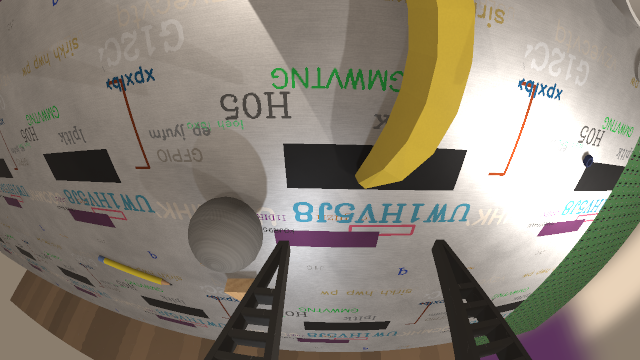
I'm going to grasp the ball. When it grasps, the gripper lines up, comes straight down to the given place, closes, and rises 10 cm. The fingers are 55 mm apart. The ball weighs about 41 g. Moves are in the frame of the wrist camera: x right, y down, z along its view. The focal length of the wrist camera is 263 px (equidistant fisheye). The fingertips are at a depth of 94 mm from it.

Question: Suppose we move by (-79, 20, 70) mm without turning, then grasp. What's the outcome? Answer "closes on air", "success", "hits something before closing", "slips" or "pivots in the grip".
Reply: success
